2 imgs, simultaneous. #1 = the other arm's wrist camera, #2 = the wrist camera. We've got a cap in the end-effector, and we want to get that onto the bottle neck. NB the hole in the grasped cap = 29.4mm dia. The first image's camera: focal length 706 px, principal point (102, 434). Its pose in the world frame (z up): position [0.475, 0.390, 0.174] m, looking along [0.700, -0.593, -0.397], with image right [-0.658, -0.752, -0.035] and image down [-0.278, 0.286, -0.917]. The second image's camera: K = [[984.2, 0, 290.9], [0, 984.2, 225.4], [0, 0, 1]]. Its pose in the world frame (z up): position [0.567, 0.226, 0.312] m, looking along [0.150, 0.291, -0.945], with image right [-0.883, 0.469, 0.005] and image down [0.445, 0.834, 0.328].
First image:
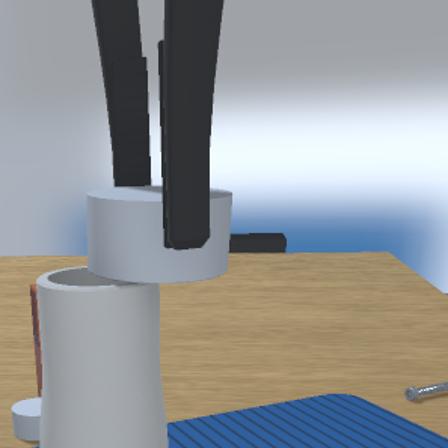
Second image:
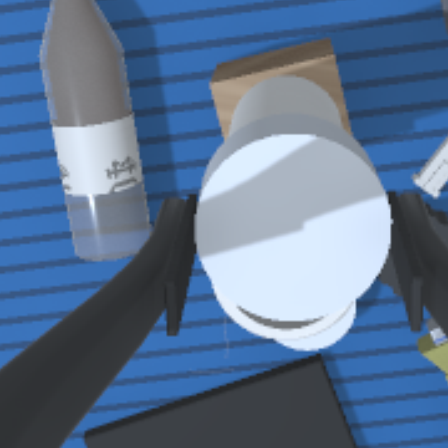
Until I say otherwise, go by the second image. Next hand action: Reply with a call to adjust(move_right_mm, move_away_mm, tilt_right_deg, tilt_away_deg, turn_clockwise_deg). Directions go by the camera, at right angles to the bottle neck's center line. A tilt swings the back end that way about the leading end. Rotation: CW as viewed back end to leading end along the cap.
adjust(-0.8, 13.9, -2, 1, 0)
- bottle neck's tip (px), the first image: (97, 275)
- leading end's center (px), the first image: (157, 268)
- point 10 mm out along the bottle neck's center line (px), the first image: (95, 230)
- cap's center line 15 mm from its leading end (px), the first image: (158, 200)
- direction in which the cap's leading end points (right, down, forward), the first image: [0.01, 0.91, 0.42]
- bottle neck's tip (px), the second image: (286, 272)
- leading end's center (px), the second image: (290, 201)
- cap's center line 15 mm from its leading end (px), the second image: (293, 227)
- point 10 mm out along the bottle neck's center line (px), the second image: (286, 293)
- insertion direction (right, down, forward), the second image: [0.00, -0.33, 0.94]
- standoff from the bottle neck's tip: 0.7 mm
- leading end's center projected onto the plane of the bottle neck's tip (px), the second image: (290, 200)
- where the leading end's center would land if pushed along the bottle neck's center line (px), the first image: (157, 271)

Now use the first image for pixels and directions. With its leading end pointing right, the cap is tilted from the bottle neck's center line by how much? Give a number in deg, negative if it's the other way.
-2

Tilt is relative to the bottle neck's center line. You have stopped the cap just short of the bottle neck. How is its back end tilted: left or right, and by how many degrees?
Right, 2°
